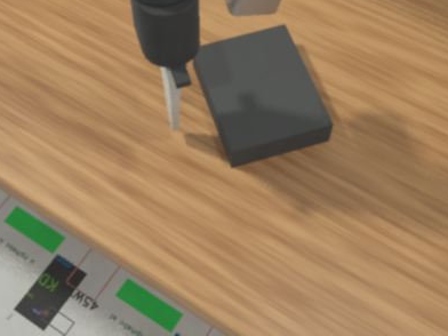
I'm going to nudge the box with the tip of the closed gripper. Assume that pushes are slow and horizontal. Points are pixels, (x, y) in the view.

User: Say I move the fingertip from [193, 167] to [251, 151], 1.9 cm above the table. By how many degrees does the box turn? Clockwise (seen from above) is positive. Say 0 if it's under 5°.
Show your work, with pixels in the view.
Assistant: In the view, it goes mostly right.
The center of mass is at [259, 93].
The push's line passes below the center of mass.
Pushing right, below the center of mass, turns it counterclockwise.
Answer: -12
